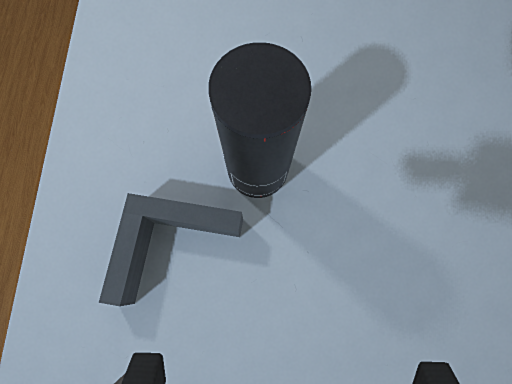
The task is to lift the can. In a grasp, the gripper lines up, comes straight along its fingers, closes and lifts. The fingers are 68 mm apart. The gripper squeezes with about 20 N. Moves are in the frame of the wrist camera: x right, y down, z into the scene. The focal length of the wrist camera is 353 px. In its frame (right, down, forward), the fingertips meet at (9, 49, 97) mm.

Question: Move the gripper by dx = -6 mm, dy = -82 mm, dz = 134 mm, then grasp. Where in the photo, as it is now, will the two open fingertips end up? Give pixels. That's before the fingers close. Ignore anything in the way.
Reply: (208, 139) and (312, 142)

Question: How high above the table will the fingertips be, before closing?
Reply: 81 mm

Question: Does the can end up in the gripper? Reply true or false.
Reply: true
